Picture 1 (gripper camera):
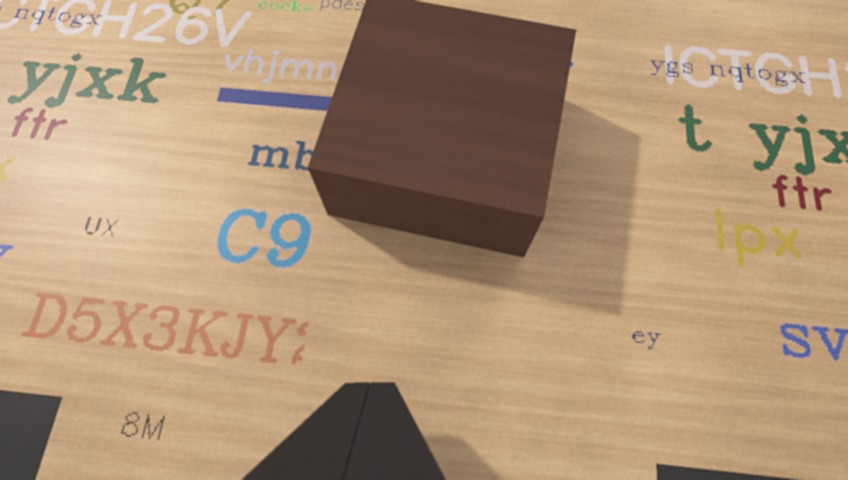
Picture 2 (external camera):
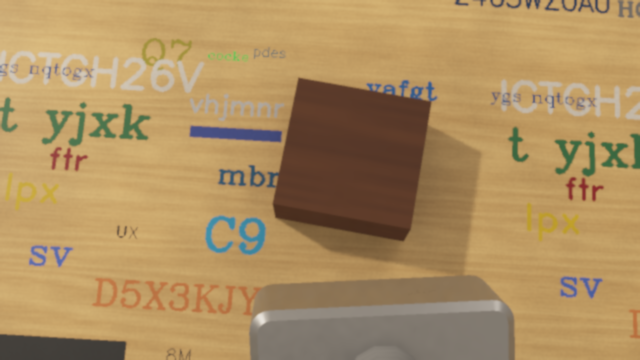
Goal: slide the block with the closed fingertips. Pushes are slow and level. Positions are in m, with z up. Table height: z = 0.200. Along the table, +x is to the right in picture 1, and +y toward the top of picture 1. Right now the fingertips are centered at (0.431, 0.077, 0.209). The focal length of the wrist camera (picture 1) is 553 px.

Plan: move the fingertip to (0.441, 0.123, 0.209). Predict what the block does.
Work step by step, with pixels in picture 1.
The push goes from (372, 421) to (429, 194).
In picture 1, it goes mostly up.
The center of mass is at (446, 126). Projected to the push's height, it's at (446, 131).
The push's line passes through the center of mass.
Pushing up, through the center of mass, slides it with almost no turn.
Answer: It slides along with almost no turn.

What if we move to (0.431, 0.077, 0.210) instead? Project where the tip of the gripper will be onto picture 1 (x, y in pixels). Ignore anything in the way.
(372, 421)
